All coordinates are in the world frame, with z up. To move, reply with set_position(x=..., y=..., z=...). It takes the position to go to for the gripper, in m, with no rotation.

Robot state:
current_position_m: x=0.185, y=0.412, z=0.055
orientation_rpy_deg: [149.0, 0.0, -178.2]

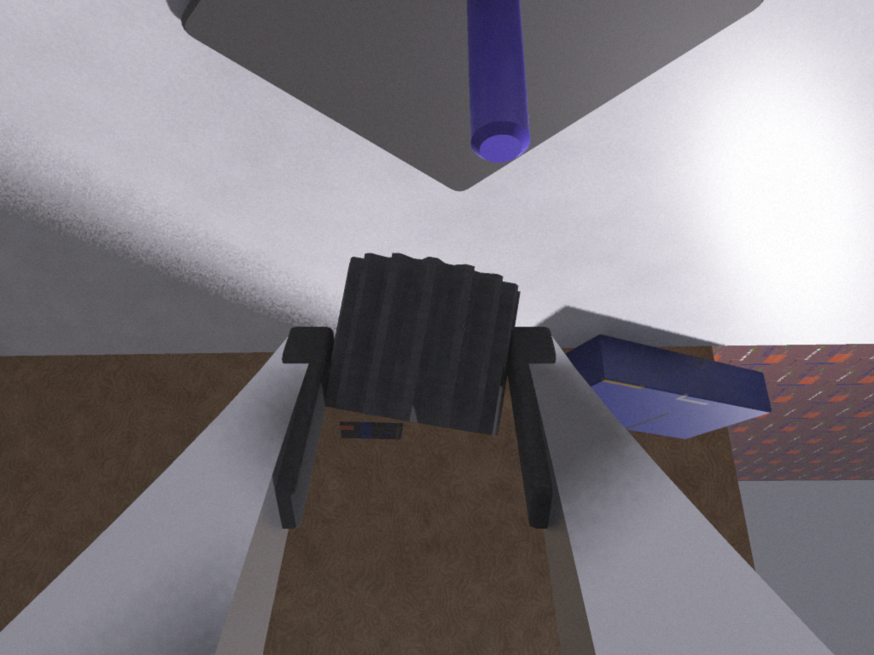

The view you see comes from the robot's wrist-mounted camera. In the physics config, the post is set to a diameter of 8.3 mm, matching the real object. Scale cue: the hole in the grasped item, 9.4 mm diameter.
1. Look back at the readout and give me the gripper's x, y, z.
x=0.185, y=0.412, z=0.055
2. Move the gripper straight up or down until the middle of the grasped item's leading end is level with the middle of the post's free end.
set_position(x=0.185, y=0.412, z=0.044)
